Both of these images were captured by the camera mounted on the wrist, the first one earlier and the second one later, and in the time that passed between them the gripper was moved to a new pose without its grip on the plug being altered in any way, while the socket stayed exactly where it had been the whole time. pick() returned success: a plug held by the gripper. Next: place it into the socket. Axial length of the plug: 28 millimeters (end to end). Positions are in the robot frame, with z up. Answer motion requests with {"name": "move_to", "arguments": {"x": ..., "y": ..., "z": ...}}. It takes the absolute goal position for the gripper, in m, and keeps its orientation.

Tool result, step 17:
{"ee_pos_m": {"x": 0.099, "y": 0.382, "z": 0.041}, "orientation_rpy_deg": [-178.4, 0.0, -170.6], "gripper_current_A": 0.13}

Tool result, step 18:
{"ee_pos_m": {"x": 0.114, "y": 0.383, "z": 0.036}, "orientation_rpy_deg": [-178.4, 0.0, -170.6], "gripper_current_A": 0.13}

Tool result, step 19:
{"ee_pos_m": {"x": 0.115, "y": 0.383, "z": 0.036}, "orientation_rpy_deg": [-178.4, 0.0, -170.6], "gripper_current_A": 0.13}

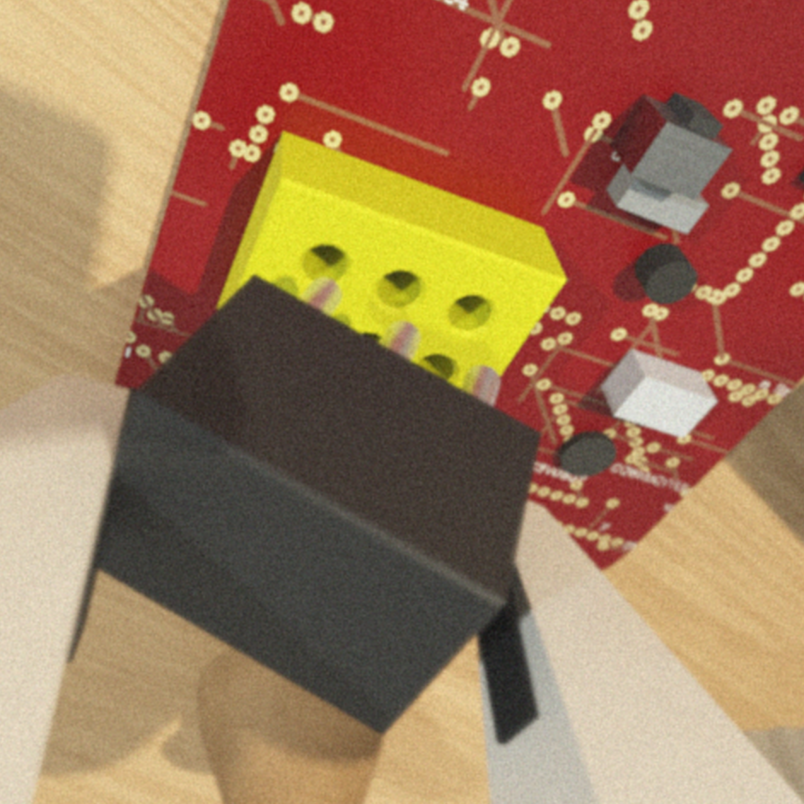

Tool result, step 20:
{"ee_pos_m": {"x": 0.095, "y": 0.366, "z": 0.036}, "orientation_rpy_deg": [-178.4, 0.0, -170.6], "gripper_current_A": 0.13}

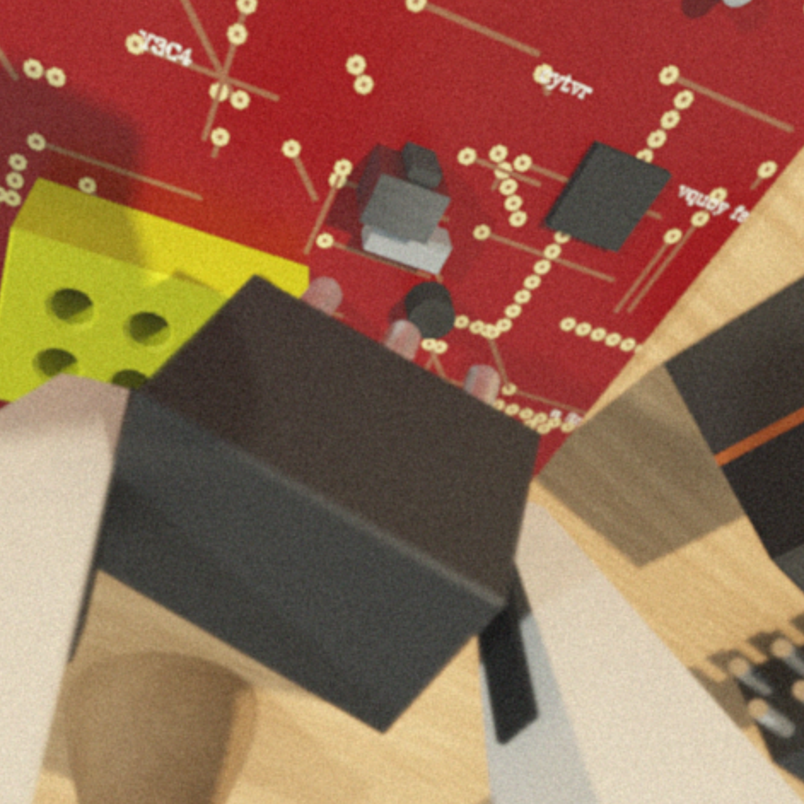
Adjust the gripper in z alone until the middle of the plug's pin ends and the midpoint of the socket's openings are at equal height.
{"name": "move_to", "arguments": {"x": 0.095, "y": 0.366, "z": 0.026}}

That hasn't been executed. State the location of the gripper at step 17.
{"x": 0.099, "y": 0.382, "z": 0.041}

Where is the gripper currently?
{"x": 0.095, "y": 0.366, "z": 0.036}
